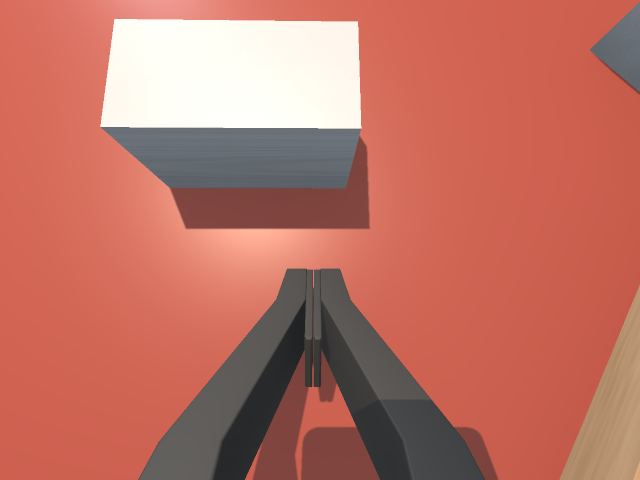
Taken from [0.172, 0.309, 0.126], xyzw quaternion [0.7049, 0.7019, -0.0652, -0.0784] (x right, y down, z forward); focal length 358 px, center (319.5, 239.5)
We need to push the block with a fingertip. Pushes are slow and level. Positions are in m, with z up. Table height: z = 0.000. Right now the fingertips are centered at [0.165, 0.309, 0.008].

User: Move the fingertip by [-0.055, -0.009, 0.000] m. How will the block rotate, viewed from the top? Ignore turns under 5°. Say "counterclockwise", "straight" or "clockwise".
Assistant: counterclockwise
